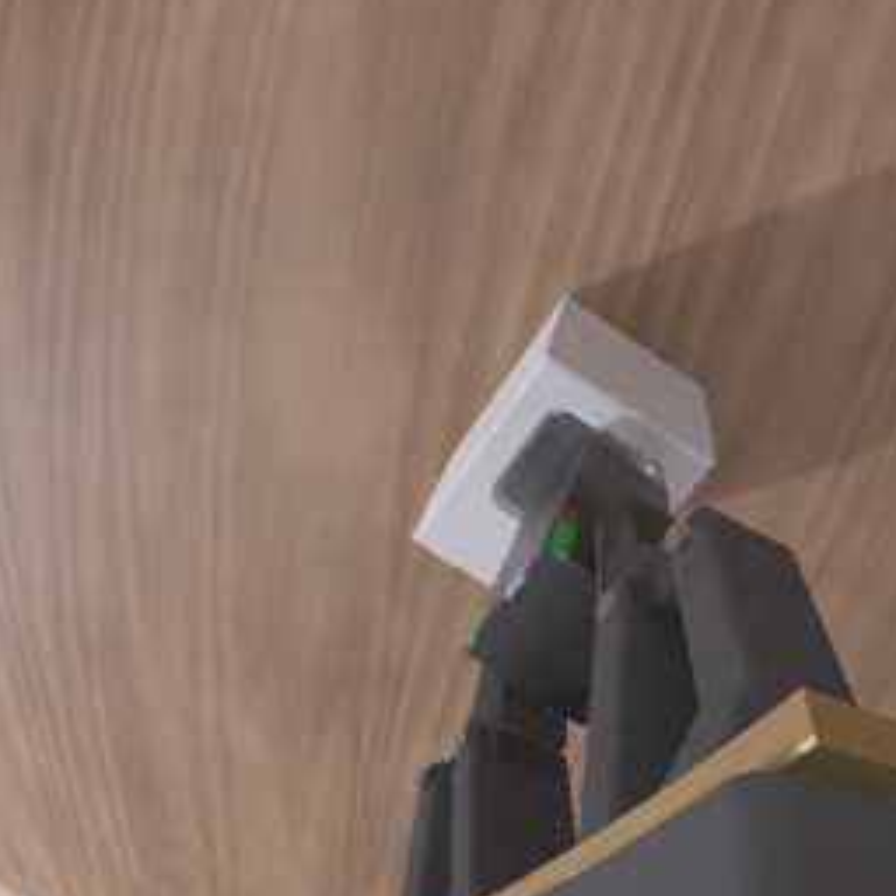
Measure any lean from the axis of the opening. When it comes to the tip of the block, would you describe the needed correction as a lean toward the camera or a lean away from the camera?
Toward
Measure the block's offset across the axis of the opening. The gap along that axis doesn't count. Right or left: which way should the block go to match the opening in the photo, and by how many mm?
Left, 5.2 mm
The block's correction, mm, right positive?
-5.2 mm
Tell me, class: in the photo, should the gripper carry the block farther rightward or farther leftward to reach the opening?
It should carry it farther leftward.
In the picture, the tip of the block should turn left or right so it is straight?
left
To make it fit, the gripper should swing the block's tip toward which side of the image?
Left
